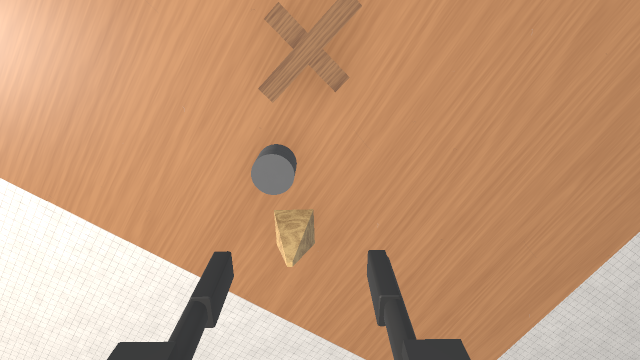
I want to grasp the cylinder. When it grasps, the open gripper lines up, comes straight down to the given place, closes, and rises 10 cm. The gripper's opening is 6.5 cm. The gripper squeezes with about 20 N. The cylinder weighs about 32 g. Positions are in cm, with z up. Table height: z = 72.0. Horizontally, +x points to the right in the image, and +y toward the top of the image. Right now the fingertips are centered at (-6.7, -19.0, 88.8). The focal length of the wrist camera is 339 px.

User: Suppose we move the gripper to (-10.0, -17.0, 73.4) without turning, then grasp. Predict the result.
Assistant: A finger catches its edge, and pushes it aside.

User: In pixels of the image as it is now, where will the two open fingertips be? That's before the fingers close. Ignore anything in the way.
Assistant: (234, 142) and (307, 142)

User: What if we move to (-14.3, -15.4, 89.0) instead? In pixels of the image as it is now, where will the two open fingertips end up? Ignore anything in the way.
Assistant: (50, 197) and (198, 195)

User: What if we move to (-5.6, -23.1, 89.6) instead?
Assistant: (259, 341) and (388, 340)
